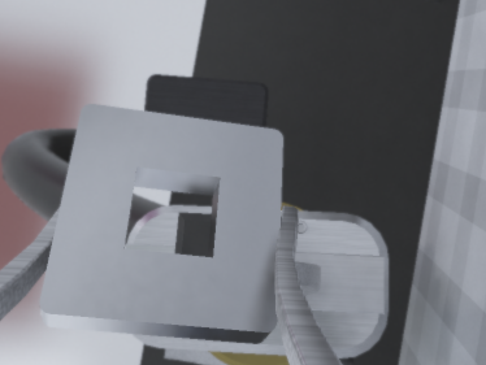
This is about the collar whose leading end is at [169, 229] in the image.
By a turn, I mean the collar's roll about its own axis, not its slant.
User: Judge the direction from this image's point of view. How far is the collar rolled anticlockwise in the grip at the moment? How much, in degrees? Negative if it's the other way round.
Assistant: 2.1
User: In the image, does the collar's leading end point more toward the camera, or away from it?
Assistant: away
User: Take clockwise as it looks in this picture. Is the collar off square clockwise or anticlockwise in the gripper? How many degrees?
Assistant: 2.1 degrees anticlockwise
